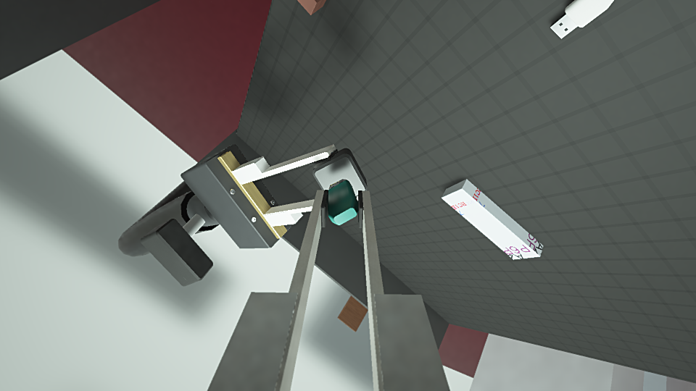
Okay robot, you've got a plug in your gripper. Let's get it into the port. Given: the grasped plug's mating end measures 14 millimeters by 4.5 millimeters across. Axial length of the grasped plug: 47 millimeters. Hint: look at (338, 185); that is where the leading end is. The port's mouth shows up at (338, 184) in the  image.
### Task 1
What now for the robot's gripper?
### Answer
Tilt the plug's tail end 6° to the left and 4° further from the camera, pivoting on its leading end. Shift the plug 5 mm further from the camera. Then guide it straight in.
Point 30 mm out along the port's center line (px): (336, 204)
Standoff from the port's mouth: 12 mm
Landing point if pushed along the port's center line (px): (338, 178)
